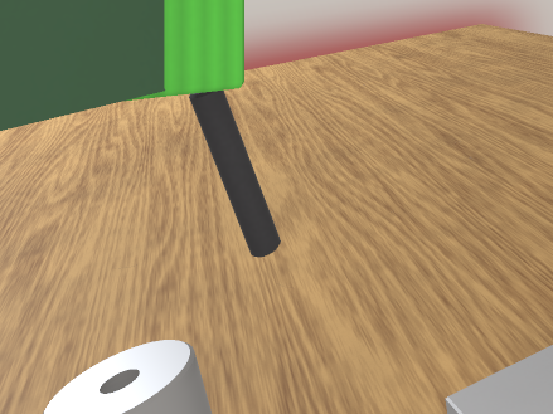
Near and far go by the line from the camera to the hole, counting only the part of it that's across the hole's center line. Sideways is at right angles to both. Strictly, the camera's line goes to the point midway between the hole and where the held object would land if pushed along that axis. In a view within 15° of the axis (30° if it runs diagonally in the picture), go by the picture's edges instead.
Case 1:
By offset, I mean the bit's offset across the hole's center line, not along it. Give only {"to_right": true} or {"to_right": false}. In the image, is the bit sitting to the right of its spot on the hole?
{"to_right": true}
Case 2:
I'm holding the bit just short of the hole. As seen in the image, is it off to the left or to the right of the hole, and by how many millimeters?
To the right, 18.7 mm
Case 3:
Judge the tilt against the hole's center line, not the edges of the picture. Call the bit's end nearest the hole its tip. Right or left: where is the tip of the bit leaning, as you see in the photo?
right
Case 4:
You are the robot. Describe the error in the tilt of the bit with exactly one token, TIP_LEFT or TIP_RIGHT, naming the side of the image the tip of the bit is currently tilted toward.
TIP_RIGHT
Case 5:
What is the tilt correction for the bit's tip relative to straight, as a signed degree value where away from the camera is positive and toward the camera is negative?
-7°
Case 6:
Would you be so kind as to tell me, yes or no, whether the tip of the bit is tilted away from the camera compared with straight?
Yes
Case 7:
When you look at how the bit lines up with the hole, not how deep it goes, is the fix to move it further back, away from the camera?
No
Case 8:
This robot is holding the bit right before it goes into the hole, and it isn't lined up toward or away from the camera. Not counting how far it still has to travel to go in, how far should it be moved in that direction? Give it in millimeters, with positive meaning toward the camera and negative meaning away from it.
+2.7 mm
